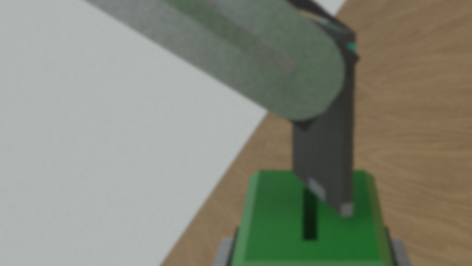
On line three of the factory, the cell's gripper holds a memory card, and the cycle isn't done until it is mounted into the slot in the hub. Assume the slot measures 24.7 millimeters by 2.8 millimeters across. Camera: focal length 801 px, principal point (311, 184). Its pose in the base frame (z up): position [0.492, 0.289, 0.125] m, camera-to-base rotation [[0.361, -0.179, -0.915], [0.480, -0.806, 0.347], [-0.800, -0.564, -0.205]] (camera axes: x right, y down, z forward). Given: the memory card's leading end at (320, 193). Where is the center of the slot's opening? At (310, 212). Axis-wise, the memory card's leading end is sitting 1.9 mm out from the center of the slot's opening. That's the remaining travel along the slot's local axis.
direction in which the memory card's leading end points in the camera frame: [0.00, 0.93, 0.36]
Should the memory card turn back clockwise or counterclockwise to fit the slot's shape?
clockwise
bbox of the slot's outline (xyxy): [301, 187, 318, 240]
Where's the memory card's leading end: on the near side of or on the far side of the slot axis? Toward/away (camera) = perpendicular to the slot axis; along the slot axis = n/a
far side
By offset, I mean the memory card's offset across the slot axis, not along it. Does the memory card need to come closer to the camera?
Yes.
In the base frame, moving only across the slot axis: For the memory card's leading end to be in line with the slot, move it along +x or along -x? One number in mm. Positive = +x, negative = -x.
2.8
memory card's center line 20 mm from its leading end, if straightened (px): (320, 88)
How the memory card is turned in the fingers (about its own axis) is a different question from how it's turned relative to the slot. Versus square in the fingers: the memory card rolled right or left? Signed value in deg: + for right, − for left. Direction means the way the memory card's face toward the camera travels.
22
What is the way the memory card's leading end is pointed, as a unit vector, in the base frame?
[-0.50, -0.63, -0.60]
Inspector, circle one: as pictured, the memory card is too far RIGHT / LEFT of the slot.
Right
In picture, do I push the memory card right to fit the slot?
No
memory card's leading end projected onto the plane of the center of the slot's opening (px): (320, 202)
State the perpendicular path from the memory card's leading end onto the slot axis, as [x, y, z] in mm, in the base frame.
[2.8, -3.6, 1.5]
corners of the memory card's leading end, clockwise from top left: (292, 173), (301, 171), (352, 215), (341, 217)
